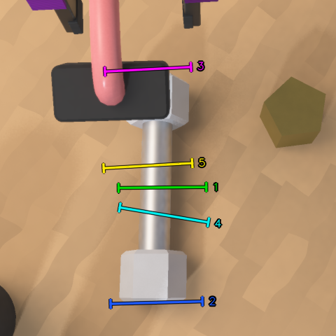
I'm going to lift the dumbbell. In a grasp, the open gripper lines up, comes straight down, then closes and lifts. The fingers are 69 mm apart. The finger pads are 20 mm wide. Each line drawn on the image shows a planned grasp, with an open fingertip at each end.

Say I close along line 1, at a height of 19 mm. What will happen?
It's held firmly, and lifts cleanly.
